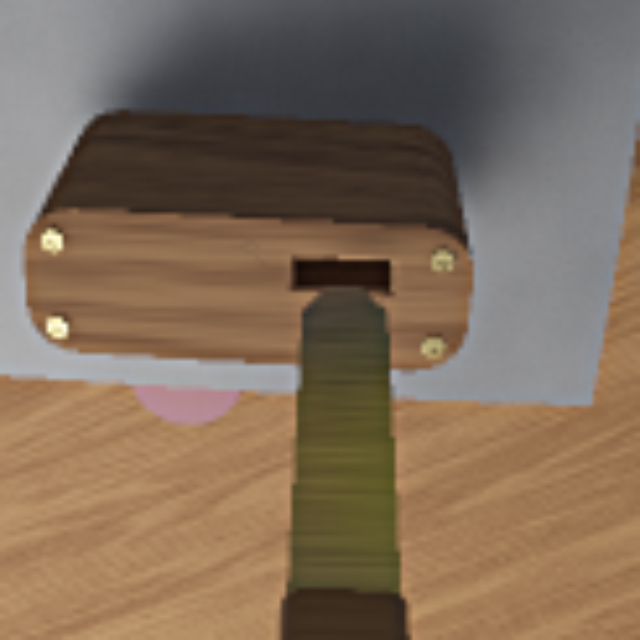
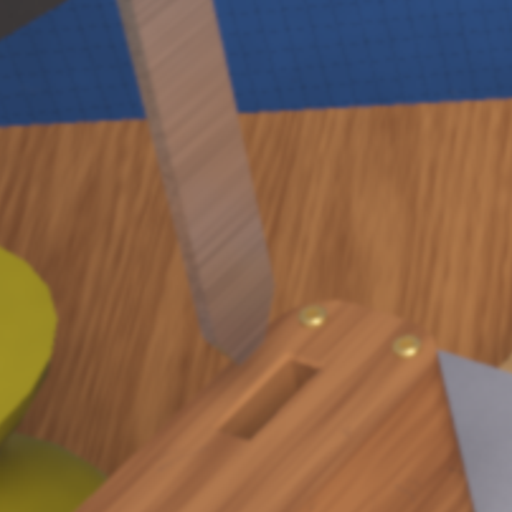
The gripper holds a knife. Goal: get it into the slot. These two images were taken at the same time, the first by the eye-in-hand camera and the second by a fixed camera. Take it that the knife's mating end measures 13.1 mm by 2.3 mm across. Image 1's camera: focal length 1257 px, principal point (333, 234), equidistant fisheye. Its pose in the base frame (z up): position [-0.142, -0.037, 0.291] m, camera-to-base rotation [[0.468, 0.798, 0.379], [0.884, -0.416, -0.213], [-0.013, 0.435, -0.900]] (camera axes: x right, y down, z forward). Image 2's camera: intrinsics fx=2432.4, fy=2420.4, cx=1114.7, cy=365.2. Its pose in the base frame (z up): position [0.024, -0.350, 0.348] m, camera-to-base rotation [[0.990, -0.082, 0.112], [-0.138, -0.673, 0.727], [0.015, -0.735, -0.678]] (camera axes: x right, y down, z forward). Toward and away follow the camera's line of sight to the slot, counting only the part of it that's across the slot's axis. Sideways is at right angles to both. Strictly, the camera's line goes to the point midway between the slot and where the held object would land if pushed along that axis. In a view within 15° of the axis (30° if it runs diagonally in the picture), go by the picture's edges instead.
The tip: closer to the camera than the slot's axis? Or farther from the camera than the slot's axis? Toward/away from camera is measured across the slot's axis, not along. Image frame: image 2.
Farther

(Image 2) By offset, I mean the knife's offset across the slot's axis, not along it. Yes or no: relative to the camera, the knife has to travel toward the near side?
Yes

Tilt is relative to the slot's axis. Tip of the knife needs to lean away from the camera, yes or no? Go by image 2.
No

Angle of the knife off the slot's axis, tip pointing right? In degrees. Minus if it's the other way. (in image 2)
-3
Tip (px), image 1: (344, 289)
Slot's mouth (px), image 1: (343, 275)
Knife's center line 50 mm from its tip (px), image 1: (344, 498)
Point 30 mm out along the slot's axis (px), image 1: (342, 372)
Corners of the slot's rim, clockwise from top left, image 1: (295, 258), (393, 263), (391, 292), (293, 287)
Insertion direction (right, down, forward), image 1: [0.01, -0.43, 0.90]
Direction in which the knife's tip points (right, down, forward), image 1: [0.01, -0.49, 0.87]
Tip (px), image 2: (249, 352)
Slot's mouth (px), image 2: (268, 395)
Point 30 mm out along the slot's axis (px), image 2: (219, 234)
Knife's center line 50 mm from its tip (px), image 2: (181, 68)
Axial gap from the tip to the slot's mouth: 7.6 mm
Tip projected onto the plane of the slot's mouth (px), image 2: (261, 391)
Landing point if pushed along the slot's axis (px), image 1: (345, 267)

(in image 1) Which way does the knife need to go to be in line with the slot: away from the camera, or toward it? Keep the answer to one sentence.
It needs to go away from the camera.

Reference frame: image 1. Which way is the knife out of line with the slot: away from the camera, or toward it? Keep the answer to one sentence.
It is out of line toward the camera.
